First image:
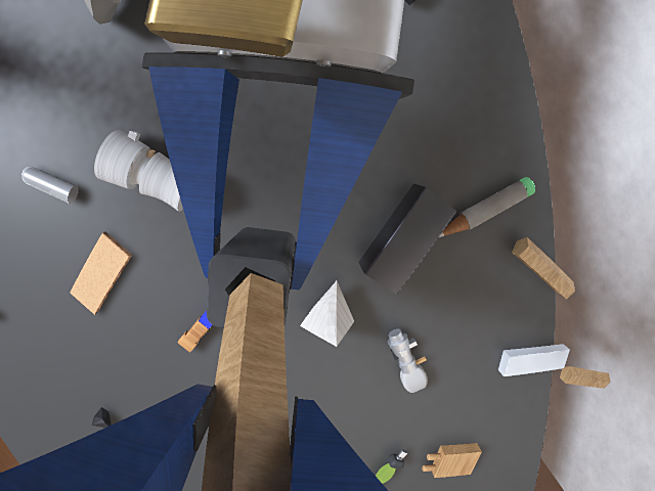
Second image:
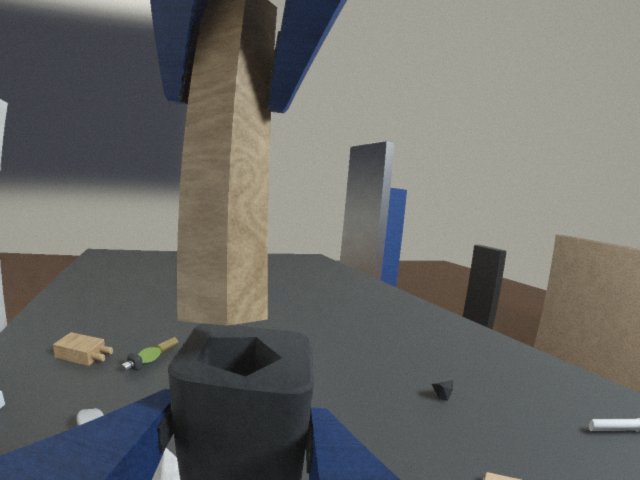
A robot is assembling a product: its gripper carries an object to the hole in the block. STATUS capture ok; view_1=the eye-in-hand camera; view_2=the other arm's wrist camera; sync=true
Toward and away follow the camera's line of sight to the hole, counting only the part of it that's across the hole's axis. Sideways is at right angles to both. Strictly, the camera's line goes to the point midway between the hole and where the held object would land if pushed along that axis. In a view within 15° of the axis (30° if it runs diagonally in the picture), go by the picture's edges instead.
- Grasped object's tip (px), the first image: [258, 297]
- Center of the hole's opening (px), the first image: [251, 293]
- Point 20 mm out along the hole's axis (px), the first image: [242, 313]
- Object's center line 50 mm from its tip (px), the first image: [252, 414]
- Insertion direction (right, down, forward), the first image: [-0.05, -0.20, 0.98]
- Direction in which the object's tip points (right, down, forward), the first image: [-0.12, -0.44, 0.89]
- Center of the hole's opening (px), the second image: [237, 353]
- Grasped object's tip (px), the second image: [221, 318]
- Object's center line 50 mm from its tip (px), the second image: [229, 94]
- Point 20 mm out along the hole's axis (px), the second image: [242, 267]
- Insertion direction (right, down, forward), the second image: [-0.11, 0.98, 0.16]
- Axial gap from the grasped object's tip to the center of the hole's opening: 9 mm
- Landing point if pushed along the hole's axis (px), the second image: [220, 355]
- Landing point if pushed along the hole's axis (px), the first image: [261, 289]

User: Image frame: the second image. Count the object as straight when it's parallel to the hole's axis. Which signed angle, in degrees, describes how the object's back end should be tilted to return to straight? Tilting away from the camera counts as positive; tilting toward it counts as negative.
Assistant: -15°

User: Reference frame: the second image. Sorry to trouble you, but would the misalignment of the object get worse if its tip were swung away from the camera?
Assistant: No

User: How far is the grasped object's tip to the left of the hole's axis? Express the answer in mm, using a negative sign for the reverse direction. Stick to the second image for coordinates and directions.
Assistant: 4

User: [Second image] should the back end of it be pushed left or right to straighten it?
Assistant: right

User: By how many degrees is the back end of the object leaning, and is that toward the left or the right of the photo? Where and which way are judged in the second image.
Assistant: 3°, toward the left.

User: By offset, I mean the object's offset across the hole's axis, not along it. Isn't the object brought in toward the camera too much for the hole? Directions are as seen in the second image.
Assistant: Yes
